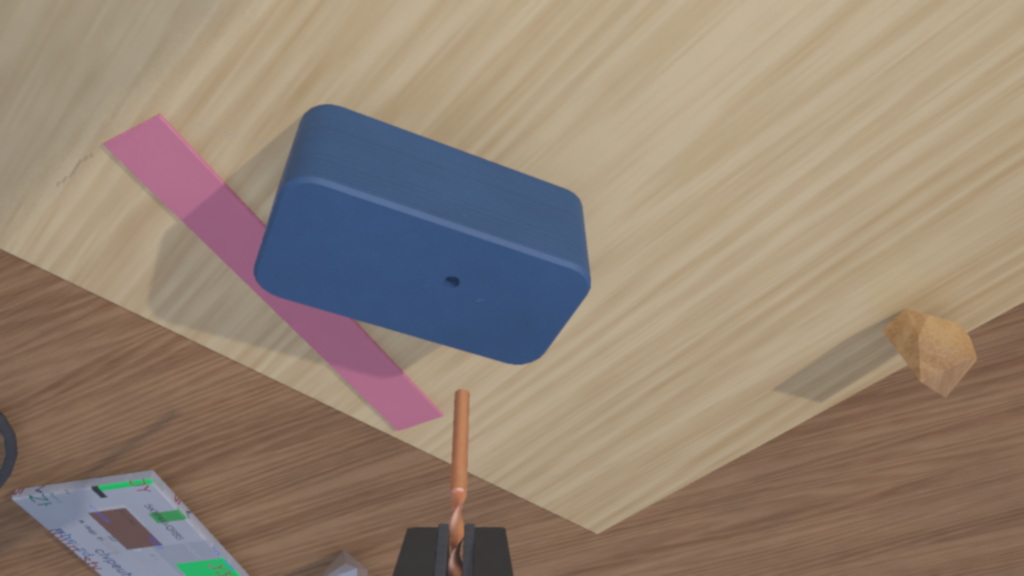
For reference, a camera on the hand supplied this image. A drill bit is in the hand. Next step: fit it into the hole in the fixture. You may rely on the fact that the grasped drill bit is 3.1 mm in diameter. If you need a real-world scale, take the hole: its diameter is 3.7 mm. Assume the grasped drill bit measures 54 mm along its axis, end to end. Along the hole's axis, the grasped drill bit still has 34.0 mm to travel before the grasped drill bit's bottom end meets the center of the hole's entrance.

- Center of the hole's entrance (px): [451, 282]
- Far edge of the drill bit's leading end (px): [461, 398]
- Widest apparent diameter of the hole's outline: 16 px
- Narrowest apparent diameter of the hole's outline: 11 px
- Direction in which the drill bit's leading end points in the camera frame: [-0.02, -0.66, 0.75]
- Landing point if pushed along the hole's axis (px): [466, 277]
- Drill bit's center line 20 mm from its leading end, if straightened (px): [459, 477]

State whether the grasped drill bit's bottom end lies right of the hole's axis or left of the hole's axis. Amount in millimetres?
3.3 mm right

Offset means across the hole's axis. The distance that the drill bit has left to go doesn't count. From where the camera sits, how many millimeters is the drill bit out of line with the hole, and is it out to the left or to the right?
3.3 mm, to the right

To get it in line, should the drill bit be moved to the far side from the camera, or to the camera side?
To the far side from the camera, 1.7 mm.

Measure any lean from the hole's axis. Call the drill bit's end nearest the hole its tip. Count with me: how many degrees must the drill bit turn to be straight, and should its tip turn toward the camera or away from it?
3 degrees, toward the camera.

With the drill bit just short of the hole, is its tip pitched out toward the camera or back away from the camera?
Back away from the camera
